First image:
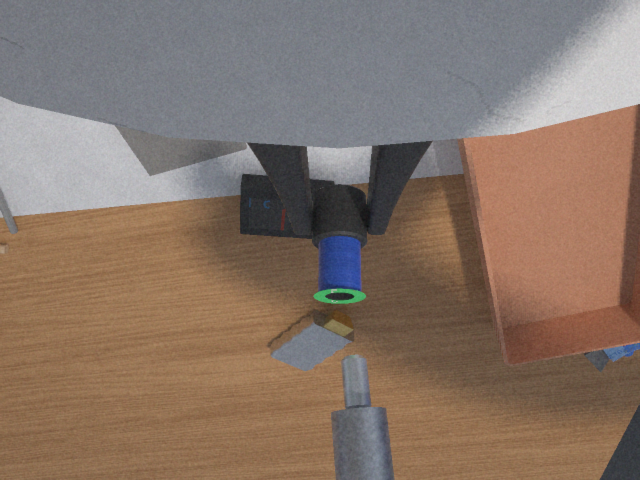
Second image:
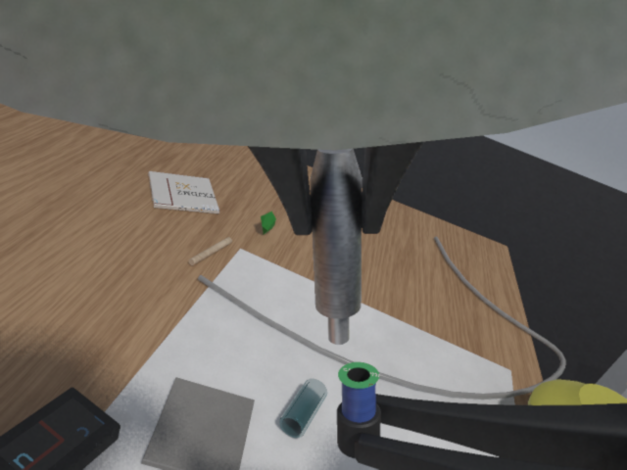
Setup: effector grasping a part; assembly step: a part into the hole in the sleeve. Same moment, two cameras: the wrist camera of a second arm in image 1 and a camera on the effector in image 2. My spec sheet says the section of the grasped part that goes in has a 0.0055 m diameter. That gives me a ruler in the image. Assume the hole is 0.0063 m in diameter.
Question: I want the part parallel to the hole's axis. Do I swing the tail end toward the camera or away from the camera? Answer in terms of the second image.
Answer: Away

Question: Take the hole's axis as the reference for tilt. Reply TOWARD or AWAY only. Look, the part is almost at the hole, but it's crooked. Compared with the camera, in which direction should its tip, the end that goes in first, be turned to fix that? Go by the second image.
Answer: TOWARD

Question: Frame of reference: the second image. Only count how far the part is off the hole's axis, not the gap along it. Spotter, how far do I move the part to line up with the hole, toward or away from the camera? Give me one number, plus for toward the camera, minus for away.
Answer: -2 mm

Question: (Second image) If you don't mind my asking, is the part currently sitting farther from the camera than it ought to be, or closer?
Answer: closer
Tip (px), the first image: (353, 356)
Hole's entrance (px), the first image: (339, 296)
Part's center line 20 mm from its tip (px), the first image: (363, 458)
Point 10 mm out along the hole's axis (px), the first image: (339, 343)
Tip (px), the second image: (338, 340)
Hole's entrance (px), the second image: (358, 374)
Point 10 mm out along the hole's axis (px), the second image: (358, 343)
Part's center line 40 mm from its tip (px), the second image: (336, 196)
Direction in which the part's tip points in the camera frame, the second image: [0.04, 0.89, 0.46]
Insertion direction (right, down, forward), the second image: [0.03, 0.92, 0.38]
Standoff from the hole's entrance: 12 mm
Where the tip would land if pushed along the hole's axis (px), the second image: (339, 378)
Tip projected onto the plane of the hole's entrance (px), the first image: (352, 302)
